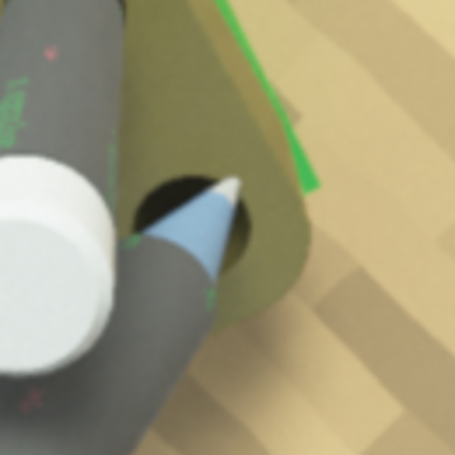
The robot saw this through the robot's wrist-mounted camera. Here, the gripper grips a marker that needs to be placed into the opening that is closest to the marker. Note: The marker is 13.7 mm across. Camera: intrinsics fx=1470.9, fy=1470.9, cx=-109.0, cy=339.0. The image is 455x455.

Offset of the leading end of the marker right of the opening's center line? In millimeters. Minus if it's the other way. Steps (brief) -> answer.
Leading end at (233, 183), opening at (191, 230)
Gap along the axis ≈ 0.4 mm
Pushed straight in, it lands at (233, 182)
Its miss has a component of 47.4 px right
Scale that way ≈ 8.56 px/mm
Offset = 47.4 / 8.56 = 5.5 mm
Final answer: 5.5

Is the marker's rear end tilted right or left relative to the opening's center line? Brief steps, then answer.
Leading end at (233, 183)
50 mm back along its center line: (93, 376)
If it were straight, that would be at (264, 384)
The difference has a component of 169.4 px left
At about 11.29 px/mm, that's 169.4 / 11.29 = 15.0 mm
Its rear end leans asin(15.0 / 50) = 17° that way, so its leading end points right
Final answer: Left

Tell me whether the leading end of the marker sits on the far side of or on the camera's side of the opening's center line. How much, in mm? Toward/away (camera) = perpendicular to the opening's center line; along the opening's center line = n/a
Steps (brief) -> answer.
Leading end at (233, 183), opening at (191, 230)
Gap along the axis ≈ 0.4 mm
Pushed straight in, it lands at (233, 182)
Its miss has a component of 42.5 px towards the camera
Scale that way ≈ 7.76 px/mm
Offset = 42.5 / 7.76 = 5.5 mm
Final answer: Camera's side, 5.5 mm
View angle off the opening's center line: 23 deg
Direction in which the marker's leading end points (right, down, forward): [0.44, -0.44, 0.78]
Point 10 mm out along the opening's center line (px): (193, 263)
